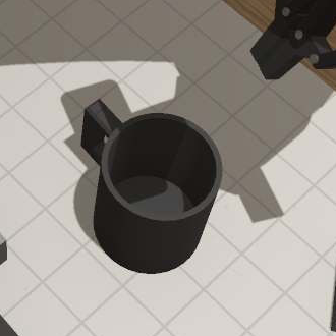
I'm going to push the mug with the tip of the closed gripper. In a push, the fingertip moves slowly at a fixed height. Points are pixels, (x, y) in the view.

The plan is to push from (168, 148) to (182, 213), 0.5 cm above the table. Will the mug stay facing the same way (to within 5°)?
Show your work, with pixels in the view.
In the view, it goes mostly down.
The center of mass is at (146, 192). Projected to the push's height, it's at (141, 212).
The push's line passes right of the center of mass.
Pushing down, right of the center of mass, turns it clockwise.
Answer: No
